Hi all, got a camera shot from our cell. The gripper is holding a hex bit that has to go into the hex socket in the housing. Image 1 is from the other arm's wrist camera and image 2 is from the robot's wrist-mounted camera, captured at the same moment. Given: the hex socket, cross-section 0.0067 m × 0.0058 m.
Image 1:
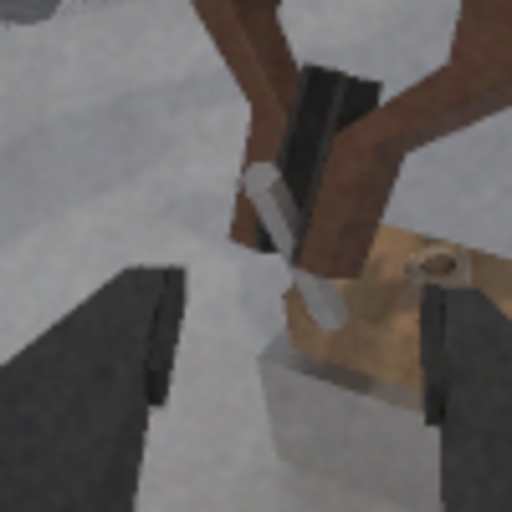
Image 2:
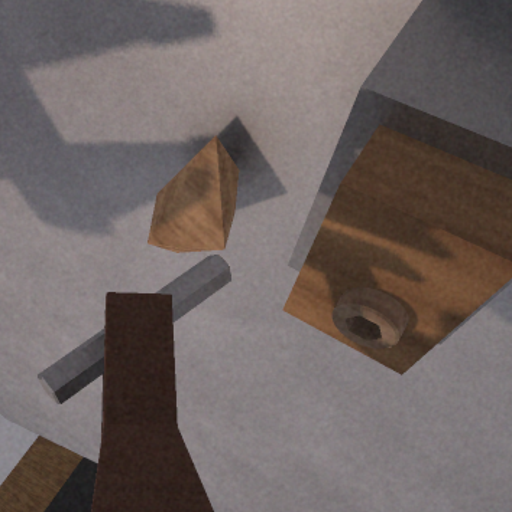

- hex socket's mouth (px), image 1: [437, 265]
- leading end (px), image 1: [333, 318]
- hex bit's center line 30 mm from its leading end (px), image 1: [272, 199]
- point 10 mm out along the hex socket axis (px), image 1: [434, 218]
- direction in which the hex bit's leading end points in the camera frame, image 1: [0.26, 0.58, 0.77]
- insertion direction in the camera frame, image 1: [0.08, 0.77, 0.64]
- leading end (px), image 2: [221, 266]
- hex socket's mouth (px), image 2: [363, 328]
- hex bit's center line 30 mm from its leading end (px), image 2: [77, 369]
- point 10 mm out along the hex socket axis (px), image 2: [337, 374]
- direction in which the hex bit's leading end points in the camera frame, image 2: [0.78, -0.56, 0.30]
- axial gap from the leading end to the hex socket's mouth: 5.7 mm
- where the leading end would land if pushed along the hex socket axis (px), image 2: [238, 243]
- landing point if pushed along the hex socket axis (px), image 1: [337, 344]

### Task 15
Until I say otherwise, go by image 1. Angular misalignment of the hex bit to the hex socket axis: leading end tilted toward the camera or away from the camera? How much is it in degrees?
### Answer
away, 12.5°

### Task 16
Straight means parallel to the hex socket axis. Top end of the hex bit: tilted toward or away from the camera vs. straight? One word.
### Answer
toward

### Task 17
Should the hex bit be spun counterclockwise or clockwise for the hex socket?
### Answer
Counterclockwise

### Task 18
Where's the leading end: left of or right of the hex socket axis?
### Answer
left

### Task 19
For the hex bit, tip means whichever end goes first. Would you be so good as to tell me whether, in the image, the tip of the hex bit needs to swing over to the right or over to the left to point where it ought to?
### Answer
It needs to swing 11.3° over to the left.

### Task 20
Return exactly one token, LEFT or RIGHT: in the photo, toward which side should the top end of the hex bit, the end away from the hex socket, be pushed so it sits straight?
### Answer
RIGHT

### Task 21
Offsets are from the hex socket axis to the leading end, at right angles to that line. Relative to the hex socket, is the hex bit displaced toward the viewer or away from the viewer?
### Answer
Toward the viewer

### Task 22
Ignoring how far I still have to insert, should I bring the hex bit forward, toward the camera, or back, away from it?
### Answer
I should bring it back.
